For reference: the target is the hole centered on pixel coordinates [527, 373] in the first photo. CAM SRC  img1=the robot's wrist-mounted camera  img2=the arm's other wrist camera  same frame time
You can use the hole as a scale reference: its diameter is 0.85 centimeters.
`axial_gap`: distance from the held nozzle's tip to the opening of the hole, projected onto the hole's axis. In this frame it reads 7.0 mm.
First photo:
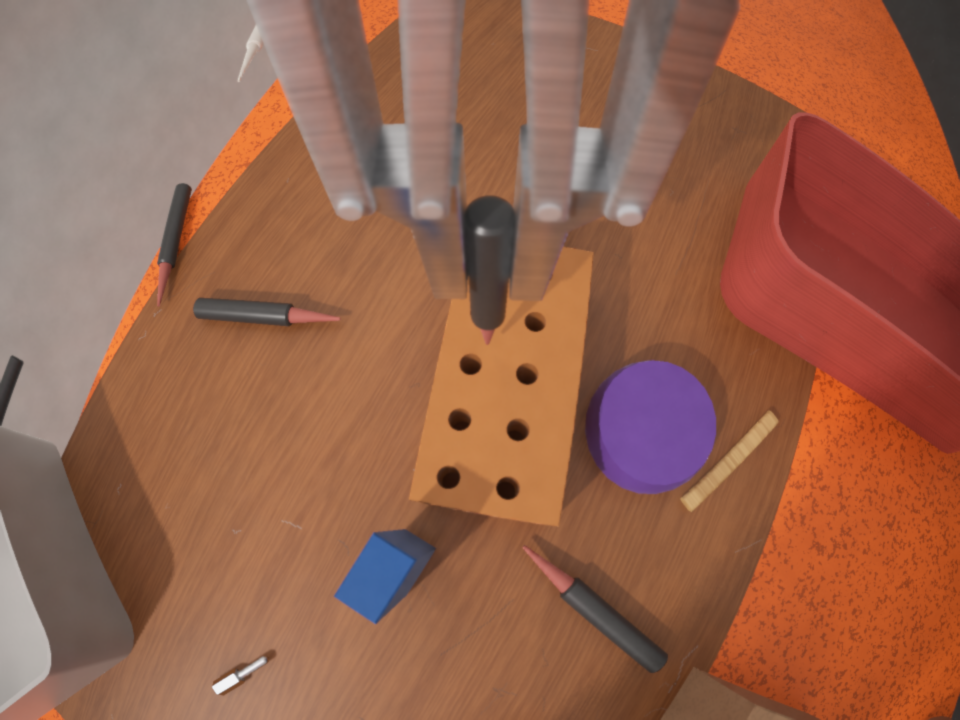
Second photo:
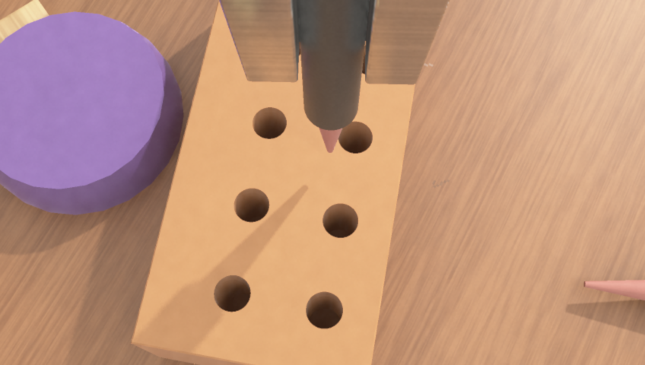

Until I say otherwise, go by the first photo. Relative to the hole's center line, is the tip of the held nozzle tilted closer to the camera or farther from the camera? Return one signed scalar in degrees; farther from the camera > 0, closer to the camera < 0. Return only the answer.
0.0
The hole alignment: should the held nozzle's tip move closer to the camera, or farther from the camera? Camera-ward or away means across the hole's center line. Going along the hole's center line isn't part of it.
Closer
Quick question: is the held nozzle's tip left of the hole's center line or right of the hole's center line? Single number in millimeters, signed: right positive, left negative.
-16
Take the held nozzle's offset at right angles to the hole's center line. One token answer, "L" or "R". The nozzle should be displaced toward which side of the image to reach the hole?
R
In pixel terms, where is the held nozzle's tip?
(487, 342)
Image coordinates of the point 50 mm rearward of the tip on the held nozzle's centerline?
(488, 278)
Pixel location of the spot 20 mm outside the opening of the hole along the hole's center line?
(532, 356)
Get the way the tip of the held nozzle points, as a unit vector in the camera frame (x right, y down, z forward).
[0.01, 0.32, 0.95]
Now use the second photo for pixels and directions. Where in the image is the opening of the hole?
(269, 123)
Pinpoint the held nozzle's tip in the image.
(330, 149)
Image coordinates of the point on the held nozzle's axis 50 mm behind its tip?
(332, 48)
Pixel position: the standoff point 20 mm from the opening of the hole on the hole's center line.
(263, 88)
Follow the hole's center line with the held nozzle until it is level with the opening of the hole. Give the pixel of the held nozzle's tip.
(329, 160)
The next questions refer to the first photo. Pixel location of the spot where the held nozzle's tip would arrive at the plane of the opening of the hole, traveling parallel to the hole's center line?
(487, 349)
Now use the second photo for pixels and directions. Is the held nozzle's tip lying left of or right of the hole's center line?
Right
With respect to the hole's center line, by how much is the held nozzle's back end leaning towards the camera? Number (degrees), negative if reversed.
0.0
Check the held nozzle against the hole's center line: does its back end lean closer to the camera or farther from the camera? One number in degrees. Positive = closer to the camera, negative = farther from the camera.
0.0
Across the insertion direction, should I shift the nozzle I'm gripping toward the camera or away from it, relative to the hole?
I should shift it away from the camera.
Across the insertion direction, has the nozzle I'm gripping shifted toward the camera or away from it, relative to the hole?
It has shifted toward the camera.
